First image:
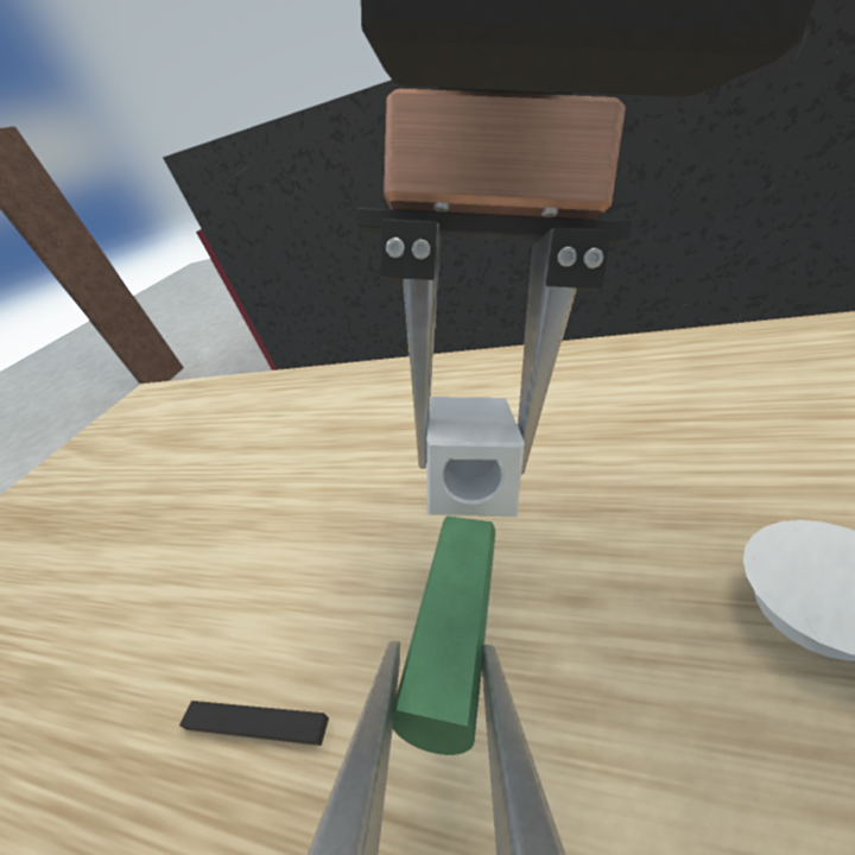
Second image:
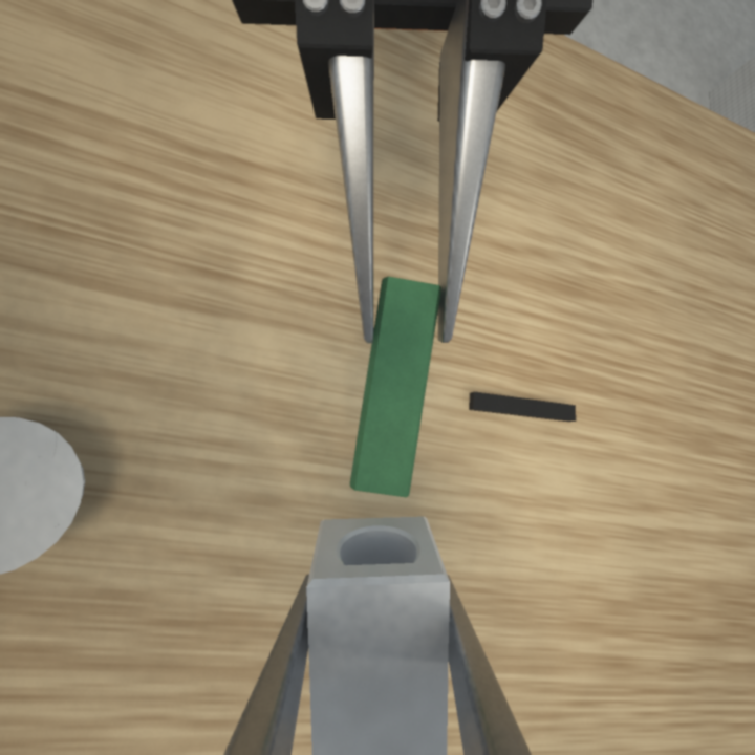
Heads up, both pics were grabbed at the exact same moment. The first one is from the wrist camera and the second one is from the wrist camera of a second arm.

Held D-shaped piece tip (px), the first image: (468, 530)
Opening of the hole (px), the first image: (472, 476)
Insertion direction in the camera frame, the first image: [0.04, -0.38, 0.92]
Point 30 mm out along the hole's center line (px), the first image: (478, 526)
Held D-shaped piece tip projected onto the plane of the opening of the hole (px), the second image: (379, 518)
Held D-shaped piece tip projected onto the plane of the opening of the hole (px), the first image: (467, 514)
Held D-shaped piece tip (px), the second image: (379, 488)
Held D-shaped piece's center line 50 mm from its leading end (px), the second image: (404, 332)
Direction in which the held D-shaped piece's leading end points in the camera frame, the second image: [-0.16, 0.99, 0.00]
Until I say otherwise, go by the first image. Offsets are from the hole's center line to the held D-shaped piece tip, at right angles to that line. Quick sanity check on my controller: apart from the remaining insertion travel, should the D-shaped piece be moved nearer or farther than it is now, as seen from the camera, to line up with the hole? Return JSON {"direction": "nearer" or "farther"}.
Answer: {"direction": "nearer"}
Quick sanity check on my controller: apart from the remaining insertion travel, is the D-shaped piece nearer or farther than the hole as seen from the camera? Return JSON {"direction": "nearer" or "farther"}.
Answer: {"direction": "farther"}
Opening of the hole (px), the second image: (378, 547)
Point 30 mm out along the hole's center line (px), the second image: (377, 441)
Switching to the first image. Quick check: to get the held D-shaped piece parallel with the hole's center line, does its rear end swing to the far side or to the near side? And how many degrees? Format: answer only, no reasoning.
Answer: Near side, 5°
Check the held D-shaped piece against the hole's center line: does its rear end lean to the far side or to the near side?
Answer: Far side
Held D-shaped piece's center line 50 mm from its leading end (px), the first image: (443, 666)
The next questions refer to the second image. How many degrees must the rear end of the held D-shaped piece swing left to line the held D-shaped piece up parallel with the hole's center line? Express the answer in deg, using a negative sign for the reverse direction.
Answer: 9
